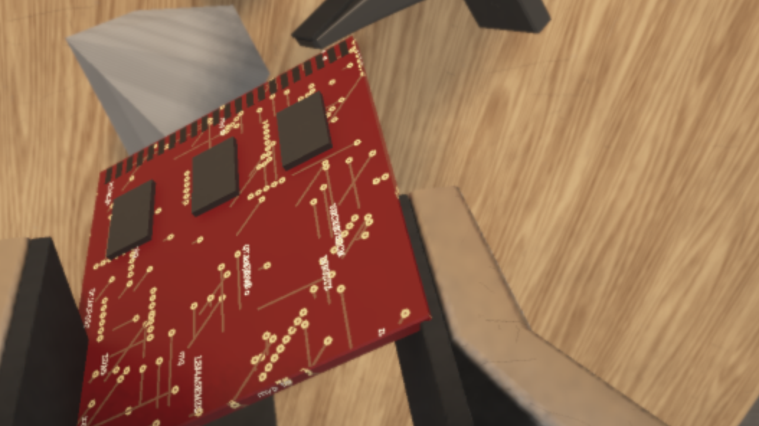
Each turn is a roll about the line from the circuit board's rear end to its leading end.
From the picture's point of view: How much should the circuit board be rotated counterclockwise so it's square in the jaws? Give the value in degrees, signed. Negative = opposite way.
-26
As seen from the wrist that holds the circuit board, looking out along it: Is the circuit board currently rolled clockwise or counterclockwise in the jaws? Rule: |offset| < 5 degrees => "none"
Counterclockwise
